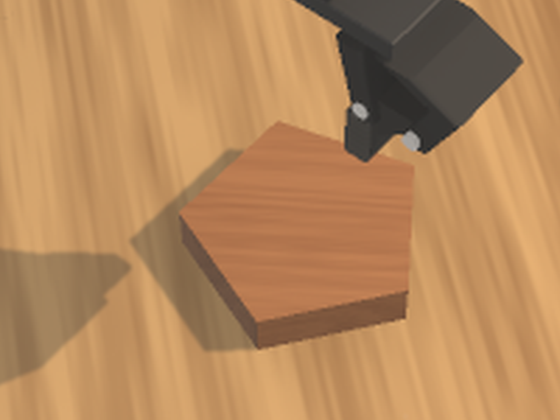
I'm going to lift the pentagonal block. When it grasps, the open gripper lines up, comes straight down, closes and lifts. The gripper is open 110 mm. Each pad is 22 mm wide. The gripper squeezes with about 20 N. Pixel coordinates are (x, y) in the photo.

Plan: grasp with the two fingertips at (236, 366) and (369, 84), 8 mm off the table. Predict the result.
It's held firmly, and lifts cleanly.
